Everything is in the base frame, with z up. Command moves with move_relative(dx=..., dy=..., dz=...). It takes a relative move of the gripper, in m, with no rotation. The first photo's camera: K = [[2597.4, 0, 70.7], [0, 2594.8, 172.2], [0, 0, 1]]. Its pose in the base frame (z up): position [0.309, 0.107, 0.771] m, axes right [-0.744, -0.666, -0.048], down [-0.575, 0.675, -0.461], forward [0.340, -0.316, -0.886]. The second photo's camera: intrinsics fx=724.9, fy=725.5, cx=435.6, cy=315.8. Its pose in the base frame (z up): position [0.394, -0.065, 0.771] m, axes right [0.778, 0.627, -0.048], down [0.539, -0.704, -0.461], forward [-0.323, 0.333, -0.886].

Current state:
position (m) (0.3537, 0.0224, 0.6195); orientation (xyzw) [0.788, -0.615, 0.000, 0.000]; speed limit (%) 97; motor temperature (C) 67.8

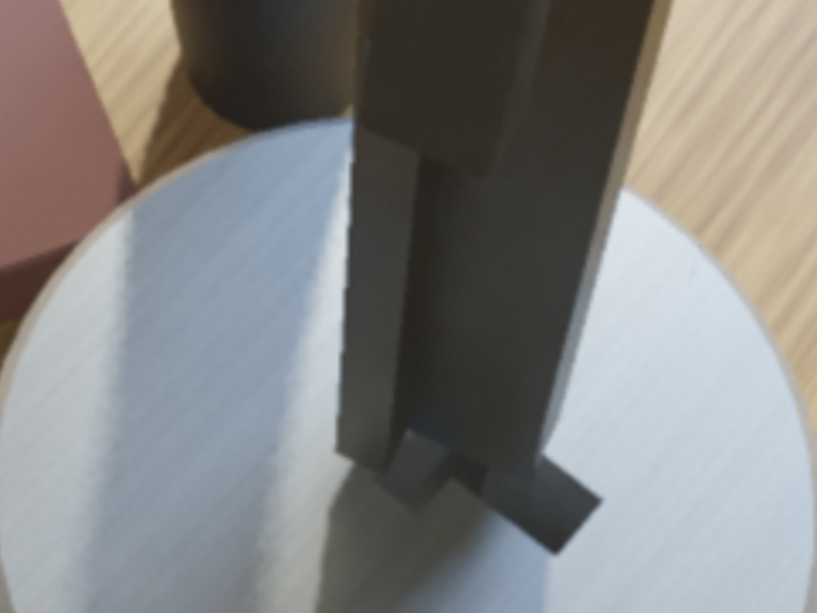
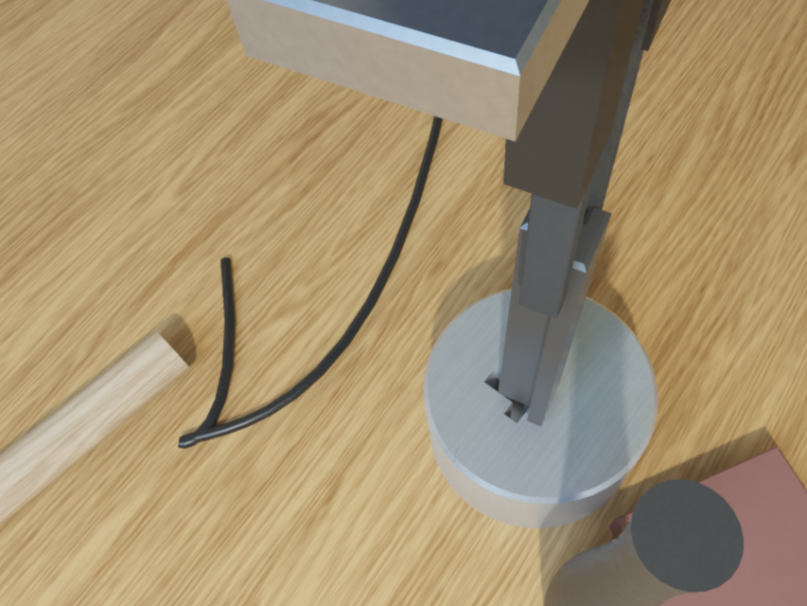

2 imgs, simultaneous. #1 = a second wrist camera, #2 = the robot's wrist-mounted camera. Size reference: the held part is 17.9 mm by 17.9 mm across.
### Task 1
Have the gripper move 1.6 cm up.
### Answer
move_relative(dx=0.0000, dy=0.0000, dz=0.0160)
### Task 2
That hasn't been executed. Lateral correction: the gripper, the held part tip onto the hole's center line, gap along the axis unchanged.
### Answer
move_relative(dx=-0.0062, dy=0.0001, dz=0.0000)
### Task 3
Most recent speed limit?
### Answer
97%
